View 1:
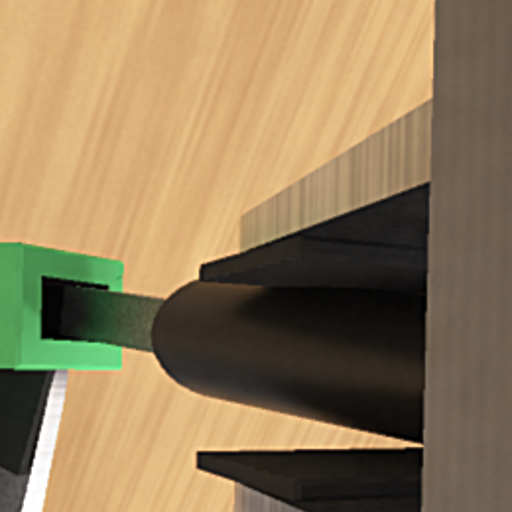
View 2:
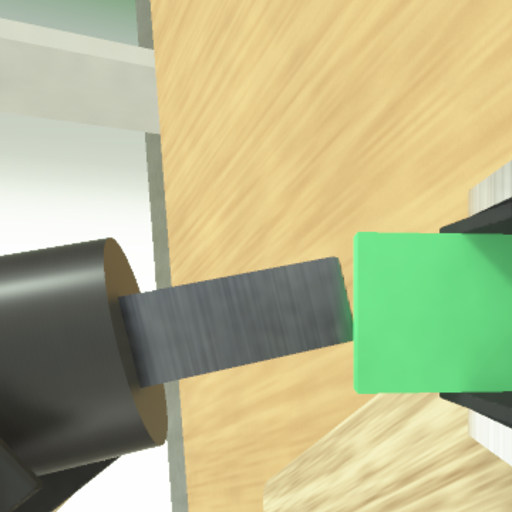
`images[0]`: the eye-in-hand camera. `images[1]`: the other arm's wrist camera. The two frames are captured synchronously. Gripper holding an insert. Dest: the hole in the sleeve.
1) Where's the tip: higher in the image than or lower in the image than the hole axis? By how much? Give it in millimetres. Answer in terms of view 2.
1.4 mm higher
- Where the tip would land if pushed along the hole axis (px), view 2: [361, 298]
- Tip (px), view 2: [348, 298]
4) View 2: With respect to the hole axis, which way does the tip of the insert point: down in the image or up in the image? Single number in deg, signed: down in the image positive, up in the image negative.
-12
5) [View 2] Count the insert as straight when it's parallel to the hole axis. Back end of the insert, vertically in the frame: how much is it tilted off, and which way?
12°, down
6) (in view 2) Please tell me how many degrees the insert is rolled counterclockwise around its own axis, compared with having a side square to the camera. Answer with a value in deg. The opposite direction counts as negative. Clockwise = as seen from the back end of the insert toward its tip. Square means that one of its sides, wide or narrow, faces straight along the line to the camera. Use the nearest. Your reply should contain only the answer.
2
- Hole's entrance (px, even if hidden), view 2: [361, 312]
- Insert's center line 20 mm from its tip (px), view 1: [255, 340]
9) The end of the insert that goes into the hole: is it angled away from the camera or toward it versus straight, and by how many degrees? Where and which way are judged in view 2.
Away from the camera, 7°
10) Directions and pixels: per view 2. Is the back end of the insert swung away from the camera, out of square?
No
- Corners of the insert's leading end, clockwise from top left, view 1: [64, 286], [131, 294], [126, 338], [59, 333]
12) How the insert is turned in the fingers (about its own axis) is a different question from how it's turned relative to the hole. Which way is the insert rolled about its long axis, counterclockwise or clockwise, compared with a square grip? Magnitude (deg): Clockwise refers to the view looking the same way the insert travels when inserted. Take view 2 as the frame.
1 degree clockwise
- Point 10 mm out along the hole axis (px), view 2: [251, 312]
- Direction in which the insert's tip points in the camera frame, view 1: [-0.82, -0.16, 0.56]
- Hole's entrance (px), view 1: [76, 311]
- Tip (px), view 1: [96, 313]
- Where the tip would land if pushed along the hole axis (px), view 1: [86, 313]
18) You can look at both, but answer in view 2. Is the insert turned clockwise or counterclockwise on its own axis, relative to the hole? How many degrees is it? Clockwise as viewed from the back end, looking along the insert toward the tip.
0 degrees
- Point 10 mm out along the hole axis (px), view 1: [167, 310]
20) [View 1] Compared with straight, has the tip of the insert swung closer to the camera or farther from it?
farther
